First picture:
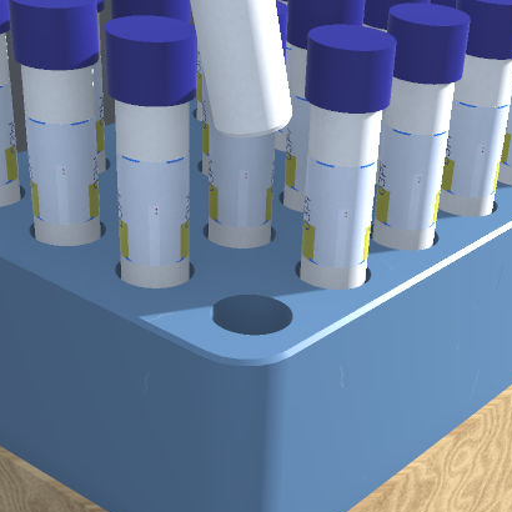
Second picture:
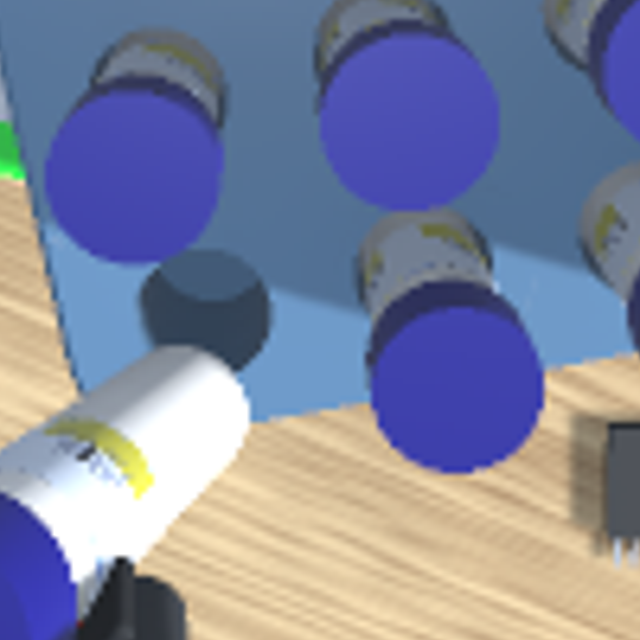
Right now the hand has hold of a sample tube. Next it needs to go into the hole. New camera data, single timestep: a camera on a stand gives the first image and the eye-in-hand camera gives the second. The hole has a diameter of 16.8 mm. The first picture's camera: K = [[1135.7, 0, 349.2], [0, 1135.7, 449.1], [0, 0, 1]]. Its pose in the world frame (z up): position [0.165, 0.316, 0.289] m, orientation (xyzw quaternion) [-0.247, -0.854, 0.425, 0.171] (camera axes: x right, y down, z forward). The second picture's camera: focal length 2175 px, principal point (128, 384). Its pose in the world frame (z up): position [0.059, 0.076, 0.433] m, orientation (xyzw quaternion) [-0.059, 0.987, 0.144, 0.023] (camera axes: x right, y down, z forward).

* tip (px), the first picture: (254, 124)
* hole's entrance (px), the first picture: (251, 314)
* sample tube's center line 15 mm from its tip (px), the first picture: (239, 40)
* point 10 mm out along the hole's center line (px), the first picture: (253, 269)
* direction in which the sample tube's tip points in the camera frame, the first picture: [0.12, 0.80, 0.59]
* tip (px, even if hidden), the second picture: (181, 411)
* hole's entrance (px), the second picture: (203, 315)
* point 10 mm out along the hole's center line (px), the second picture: (201, 336)
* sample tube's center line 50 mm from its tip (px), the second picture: (61, 514)
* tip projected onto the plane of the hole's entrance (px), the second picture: (194, 316)
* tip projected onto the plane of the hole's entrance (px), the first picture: (247, 316)

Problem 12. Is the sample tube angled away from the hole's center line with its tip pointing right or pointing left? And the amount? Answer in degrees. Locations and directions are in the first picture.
right, 11.7°

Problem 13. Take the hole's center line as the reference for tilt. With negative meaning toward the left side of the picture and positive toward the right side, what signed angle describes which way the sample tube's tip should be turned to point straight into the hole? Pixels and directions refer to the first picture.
-11.7°

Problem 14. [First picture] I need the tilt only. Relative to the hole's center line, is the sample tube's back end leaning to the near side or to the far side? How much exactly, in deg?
near side, 0.2°
